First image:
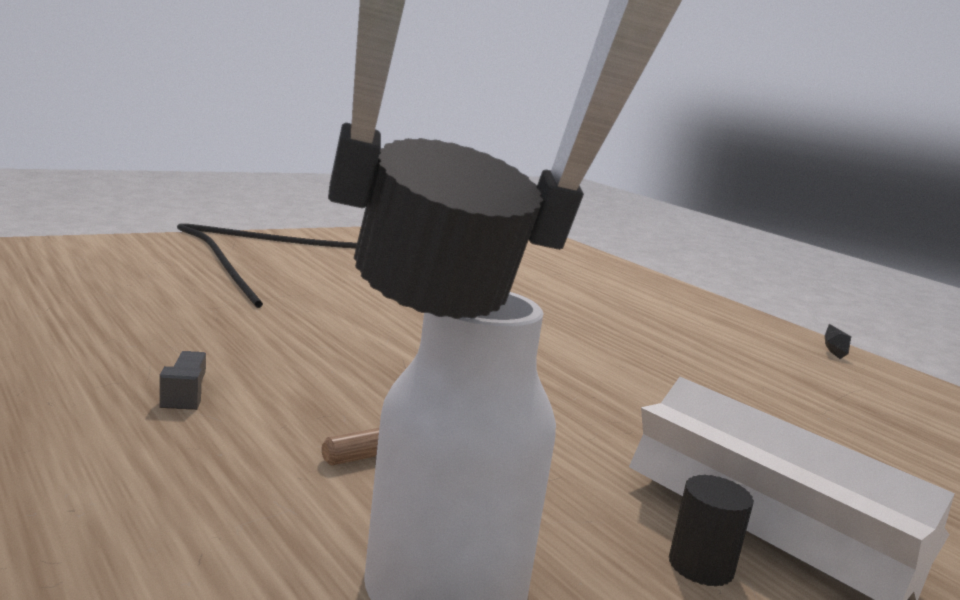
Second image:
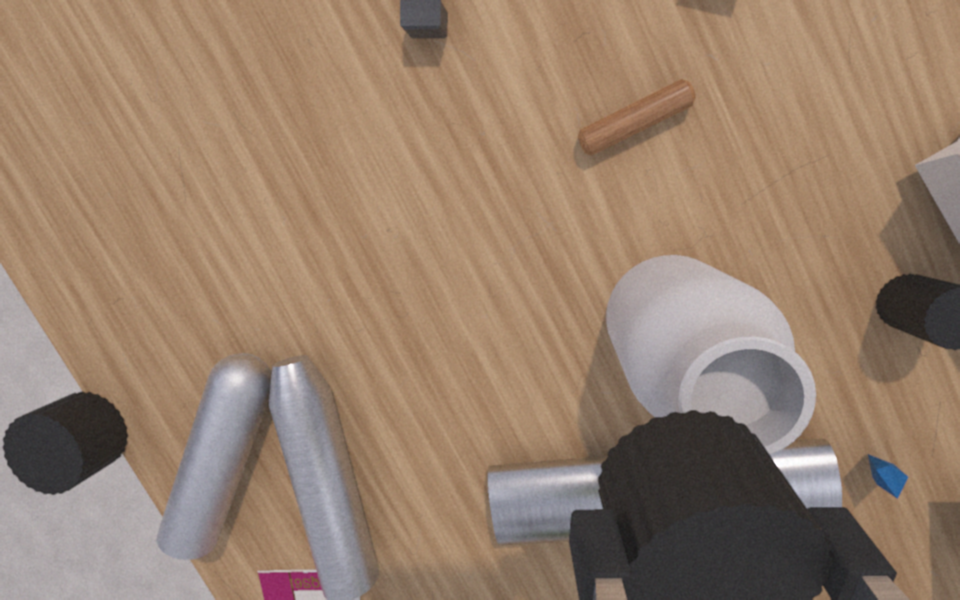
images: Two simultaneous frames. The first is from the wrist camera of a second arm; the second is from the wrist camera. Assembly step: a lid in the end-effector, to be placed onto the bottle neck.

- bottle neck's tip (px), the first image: [484, 303]
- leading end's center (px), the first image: [432, 272]
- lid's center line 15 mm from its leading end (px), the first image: [447, 222]
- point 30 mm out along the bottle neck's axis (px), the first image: [499, 200]
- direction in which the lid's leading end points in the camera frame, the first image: [-0.28, 0.83, 0.49]
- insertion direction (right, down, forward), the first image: [-0.13, 0.95, 0.30]
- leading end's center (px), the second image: [680, 477]
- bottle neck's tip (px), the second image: [746, 400]
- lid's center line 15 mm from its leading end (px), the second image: [703, 526]
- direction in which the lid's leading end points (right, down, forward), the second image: [0.00, -0.44, 0.90]
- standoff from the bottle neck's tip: 12.4 mm
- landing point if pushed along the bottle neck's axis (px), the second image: [669, 453]
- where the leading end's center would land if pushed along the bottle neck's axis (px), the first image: [427, 317]

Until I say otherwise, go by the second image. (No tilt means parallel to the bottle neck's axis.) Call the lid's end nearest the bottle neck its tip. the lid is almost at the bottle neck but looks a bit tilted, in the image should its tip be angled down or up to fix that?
its tip should be angled down.

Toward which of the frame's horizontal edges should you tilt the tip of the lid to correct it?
Toward the bottom edge

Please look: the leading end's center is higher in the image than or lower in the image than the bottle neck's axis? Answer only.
lower

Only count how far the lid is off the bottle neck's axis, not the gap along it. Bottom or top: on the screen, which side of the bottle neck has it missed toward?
bottom

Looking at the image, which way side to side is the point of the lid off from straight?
Left

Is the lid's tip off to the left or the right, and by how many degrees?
The left, 7°

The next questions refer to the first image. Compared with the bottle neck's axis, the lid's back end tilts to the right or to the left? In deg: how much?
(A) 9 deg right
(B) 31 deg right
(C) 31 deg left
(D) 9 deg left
A

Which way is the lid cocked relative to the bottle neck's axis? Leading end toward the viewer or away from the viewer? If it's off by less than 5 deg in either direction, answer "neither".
away

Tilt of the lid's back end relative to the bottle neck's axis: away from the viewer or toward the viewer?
toward

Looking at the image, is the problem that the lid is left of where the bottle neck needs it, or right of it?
It's left of it.
